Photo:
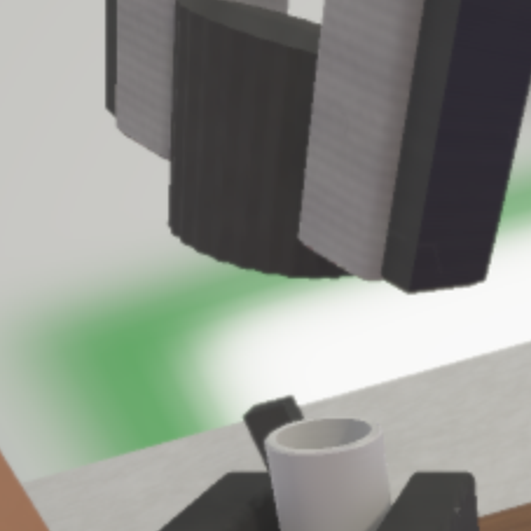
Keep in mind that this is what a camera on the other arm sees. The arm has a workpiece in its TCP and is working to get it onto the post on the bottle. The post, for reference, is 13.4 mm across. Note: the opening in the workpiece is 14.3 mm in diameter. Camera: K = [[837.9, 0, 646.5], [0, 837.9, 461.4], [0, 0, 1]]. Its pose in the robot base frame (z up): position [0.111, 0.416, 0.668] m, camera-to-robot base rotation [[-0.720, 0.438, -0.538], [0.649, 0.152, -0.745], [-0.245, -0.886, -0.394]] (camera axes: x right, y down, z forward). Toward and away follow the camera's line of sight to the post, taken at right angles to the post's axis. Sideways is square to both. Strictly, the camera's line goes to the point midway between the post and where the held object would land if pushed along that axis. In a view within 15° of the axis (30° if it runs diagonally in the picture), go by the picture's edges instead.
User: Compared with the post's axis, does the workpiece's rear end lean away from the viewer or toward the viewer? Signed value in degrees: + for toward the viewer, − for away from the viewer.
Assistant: 13.2

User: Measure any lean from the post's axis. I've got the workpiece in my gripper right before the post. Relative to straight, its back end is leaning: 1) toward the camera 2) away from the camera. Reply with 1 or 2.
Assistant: 1

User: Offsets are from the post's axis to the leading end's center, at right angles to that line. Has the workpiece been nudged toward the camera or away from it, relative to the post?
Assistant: Toward it

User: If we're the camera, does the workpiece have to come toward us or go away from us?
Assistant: away from us

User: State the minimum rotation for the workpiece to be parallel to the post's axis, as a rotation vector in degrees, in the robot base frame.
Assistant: [16, 8, 2]

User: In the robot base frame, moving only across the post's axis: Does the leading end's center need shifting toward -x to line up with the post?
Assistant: Yes

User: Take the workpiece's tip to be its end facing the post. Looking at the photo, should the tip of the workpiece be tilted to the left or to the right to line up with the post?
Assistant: To the right.

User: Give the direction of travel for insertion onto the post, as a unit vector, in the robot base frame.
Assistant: [0.21, -0.14, -0.97]
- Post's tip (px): [324, 433]
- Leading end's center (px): [277, 240]
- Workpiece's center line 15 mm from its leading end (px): [291, 89]
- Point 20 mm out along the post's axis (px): [299, 264]
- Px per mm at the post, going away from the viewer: 2.7
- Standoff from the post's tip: 23.5 mm
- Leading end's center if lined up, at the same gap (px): [294, 233]
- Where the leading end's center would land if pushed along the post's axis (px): [310, 451]
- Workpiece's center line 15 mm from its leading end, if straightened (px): [252, 81]
